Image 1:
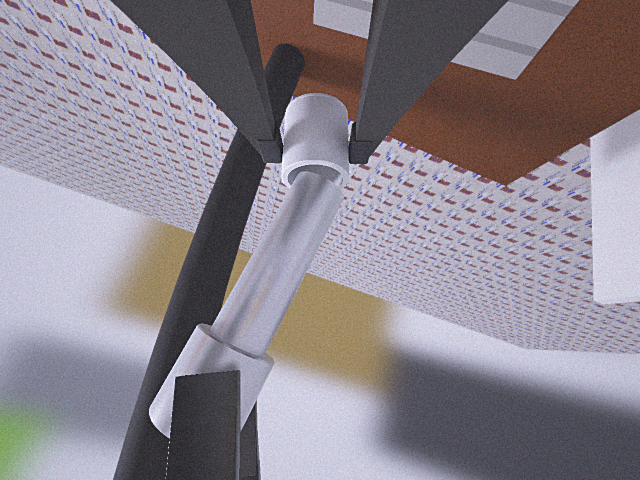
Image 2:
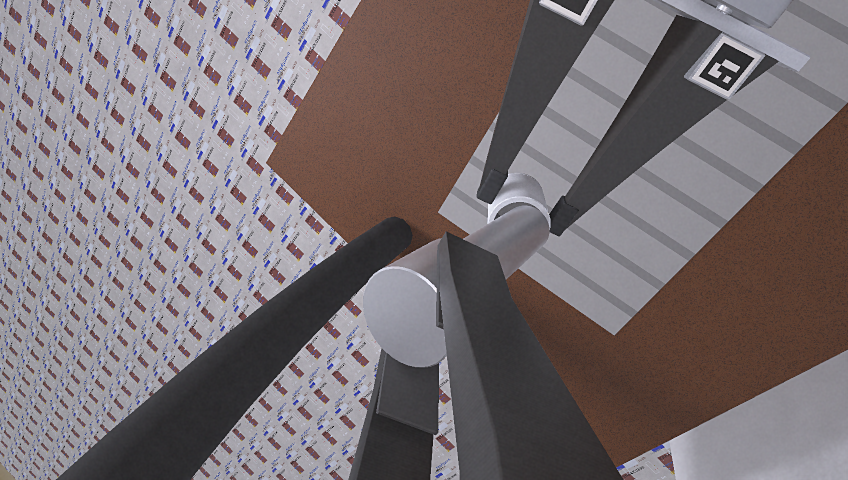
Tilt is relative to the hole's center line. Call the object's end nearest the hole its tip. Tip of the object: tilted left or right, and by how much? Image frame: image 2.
Right by 22°
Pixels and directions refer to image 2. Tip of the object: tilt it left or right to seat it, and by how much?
Left by 22°
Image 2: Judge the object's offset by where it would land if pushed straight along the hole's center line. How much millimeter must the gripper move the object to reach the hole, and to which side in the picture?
3.0 mm to the left
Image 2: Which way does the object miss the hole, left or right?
right
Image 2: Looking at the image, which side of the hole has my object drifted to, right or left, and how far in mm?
Right, 3.0 mm
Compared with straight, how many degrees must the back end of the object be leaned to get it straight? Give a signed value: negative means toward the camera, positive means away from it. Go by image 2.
+13°
